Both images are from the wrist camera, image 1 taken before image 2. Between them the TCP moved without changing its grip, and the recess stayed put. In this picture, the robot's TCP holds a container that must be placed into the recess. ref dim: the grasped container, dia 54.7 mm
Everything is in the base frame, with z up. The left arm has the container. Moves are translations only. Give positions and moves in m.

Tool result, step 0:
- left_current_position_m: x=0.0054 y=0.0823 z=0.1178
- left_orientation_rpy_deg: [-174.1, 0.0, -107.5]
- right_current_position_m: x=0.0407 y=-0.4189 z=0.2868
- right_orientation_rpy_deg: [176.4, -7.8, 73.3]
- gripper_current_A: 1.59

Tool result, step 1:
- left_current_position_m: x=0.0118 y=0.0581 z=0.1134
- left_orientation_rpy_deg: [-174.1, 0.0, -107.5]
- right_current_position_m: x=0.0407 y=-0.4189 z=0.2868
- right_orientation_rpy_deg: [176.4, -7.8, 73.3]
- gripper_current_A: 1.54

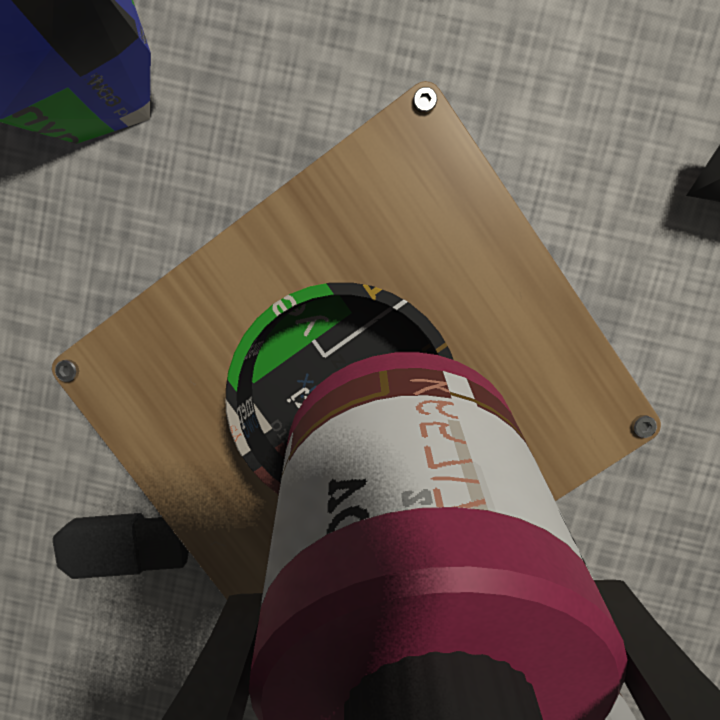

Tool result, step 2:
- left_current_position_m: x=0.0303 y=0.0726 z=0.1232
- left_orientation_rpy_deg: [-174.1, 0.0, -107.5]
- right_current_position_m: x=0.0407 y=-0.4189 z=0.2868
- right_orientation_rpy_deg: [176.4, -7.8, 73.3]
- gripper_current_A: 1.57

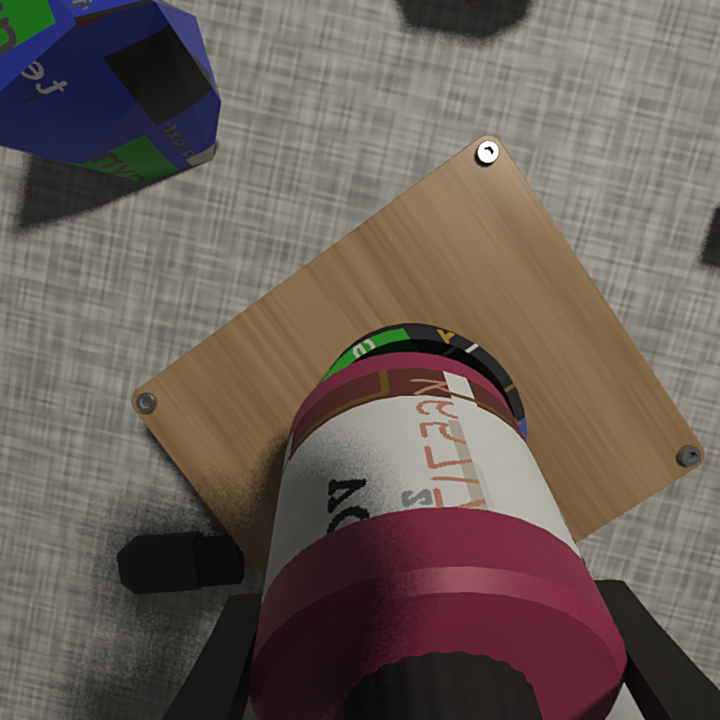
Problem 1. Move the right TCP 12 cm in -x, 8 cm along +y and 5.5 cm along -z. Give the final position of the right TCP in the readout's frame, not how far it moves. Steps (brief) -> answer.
Now at x=0.0407 y=-0.4189 z=0.2868
Move by x=-0.1200 y=0.0800 z=-0.0550
x: 0.0407 - 0.1200 = -0.0793
y: -0.4189 + 0.0800 = -0.3389
z: 0.2868 - 0.0550 = 0.2318
Final answer: x=-0.0793 y=-0.3389 z=0.2318
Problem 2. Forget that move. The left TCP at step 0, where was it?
x=0.0054 y=0.0823 z=0.1178
